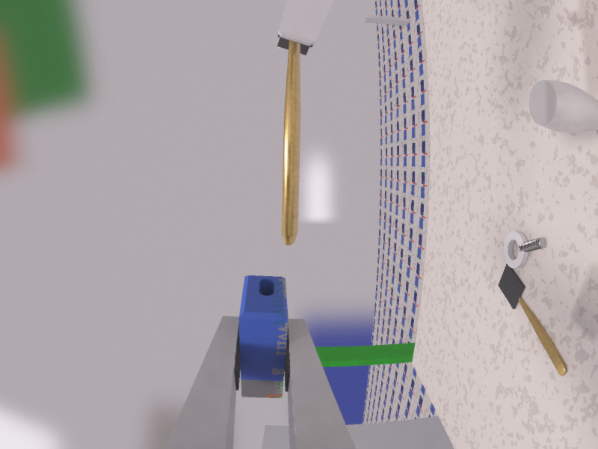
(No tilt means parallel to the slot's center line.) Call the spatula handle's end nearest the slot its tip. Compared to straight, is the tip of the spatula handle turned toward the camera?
Yes
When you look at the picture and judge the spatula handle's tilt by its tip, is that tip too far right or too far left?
The tip is too far right.
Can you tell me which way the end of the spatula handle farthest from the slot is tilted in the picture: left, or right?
Left
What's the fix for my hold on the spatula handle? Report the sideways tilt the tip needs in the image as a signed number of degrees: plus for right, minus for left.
-3°
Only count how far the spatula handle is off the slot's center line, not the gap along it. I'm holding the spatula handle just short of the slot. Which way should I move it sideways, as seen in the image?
Left.
